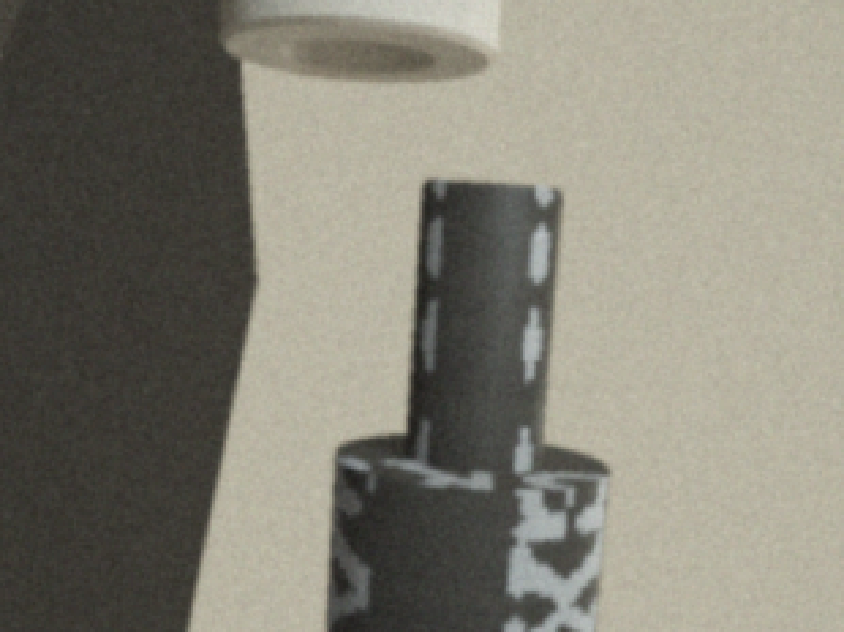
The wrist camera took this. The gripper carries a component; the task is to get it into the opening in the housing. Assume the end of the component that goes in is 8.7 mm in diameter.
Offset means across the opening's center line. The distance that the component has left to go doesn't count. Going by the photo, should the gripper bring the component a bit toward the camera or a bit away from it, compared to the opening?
A bit toward the camera, 1.6 mm.

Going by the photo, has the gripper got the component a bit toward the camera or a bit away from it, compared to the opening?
A bit away from the camera, 1.6 mm.

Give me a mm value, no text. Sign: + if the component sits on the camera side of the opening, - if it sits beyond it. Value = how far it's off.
-1.6

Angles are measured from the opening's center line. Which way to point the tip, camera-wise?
Away from the camera.

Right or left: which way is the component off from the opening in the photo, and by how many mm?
Right, 8.2 mm

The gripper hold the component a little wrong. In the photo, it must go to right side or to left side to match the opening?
Left side

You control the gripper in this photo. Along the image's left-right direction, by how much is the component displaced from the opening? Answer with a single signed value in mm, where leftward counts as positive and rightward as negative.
-8.2 mm
